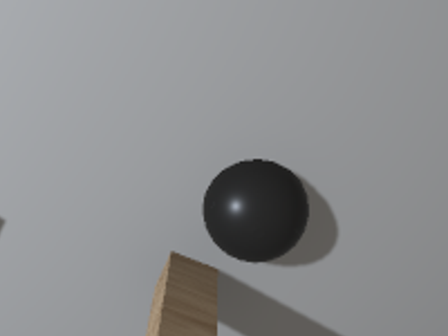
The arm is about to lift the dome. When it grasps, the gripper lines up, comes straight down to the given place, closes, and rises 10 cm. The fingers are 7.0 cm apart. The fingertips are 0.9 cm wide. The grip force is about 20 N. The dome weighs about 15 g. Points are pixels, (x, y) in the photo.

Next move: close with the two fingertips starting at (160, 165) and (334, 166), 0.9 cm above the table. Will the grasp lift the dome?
No
